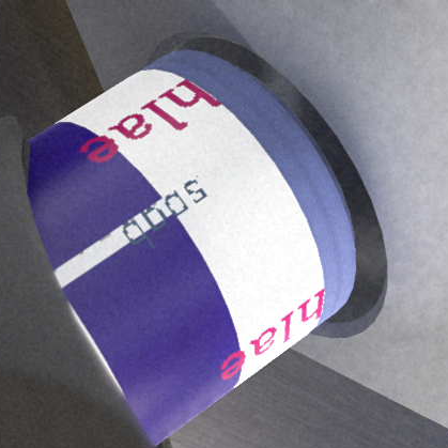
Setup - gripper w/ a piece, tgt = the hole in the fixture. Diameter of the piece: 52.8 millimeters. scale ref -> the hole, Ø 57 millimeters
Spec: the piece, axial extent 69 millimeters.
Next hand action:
Shift the piece 2 mm down in the image and 2 mm farther from the camera. Then slide it straight in.

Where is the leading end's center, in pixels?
(247, 185)

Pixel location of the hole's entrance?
(249, 194)

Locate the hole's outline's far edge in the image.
(195, 230)

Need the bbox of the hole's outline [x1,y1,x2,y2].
[148, 44, 376, 328]

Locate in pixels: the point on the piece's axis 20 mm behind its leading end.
(157, 247)

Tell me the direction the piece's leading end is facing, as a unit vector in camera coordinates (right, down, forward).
[0.81, -0.55, 0.19]

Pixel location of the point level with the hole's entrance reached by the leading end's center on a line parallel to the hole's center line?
(247, 185)

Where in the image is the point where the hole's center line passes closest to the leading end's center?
(248, 195)

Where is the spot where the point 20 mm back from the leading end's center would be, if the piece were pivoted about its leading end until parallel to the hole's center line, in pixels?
(157, 247)
